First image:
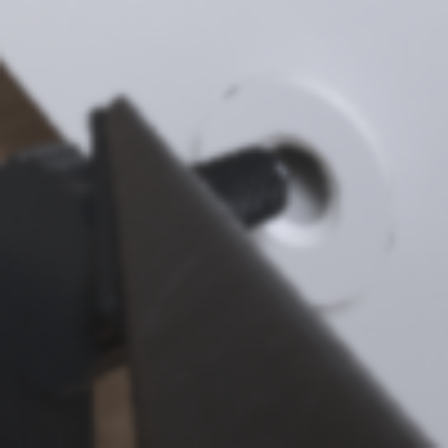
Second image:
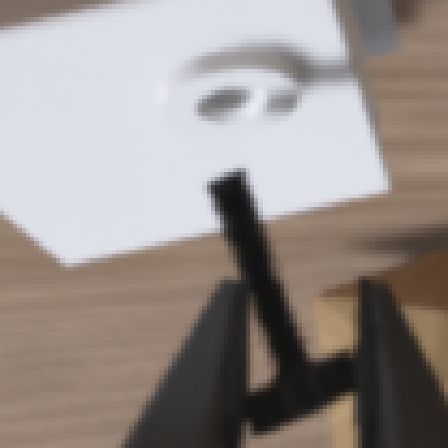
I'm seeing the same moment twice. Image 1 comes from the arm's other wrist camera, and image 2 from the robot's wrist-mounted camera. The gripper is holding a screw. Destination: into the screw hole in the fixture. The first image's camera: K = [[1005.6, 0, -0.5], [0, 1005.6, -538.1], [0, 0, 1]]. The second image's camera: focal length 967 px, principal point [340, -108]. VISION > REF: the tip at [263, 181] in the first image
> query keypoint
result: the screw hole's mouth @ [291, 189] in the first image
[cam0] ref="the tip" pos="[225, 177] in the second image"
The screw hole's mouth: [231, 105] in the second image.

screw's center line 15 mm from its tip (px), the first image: [158, 221]
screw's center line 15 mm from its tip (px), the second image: [266, 291]
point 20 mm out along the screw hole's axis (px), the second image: [248, 253]
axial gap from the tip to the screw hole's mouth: 9 mm
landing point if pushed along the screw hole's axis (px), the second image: [219, 116]
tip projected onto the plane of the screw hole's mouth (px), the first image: [284, 148]
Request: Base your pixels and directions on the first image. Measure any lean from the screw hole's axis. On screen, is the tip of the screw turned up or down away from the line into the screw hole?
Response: down
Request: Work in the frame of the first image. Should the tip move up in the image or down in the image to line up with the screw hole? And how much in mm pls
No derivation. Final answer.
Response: down, 3 mm
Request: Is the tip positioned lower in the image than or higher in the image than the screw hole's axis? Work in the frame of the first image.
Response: higher
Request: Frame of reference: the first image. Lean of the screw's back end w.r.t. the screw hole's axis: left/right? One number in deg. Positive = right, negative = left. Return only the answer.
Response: -20.0
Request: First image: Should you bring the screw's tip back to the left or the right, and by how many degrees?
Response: The left, 20.0°
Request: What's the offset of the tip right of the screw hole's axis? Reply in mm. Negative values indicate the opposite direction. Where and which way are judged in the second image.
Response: -2
